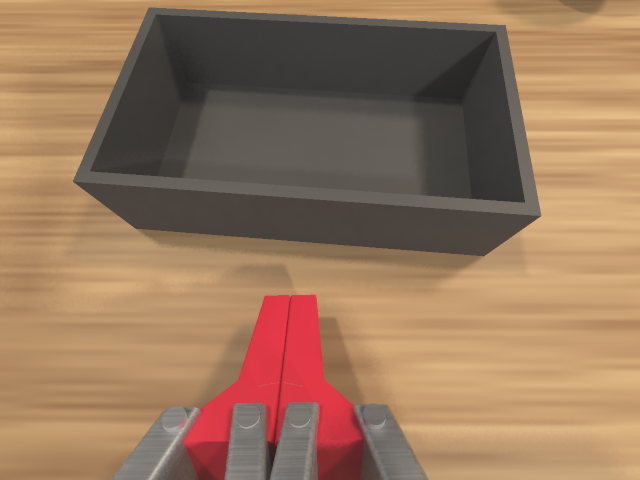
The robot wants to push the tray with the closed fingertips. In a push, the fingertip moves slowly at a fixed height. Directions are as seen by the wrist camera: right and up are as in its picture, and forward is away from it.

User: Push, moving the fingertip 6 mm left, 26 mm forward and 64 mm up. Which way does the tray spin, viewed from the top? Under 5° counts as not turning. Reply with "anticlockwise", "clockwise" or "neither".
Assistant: clockwise

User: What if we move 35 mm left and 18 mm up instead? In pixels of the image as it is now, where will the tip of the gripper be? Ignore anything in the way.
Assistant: (186, 263)

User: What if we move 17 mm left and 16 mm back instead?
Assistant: (227, 332)
